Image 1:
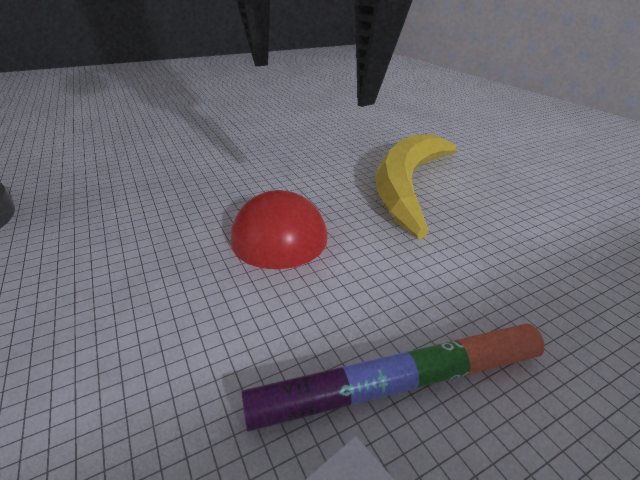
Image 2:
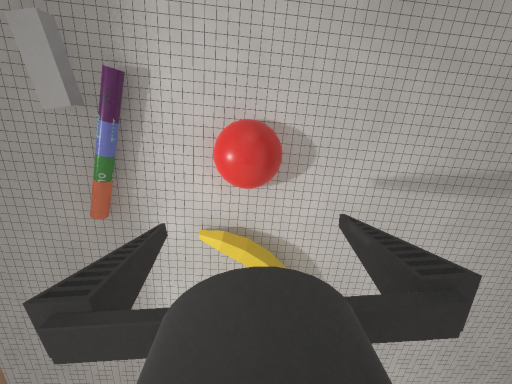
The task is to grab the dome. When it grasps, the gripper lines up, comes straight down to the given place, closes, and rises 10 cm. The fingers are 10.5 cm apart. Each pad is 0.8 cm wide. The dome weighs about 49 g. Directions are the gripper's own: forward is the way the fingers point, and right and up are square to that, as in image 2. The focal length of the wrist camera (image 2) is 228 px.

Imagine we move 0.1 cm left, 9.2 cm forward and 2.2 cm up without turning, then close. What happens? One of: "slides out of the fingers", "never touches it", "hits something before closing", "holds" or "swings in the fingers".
holds
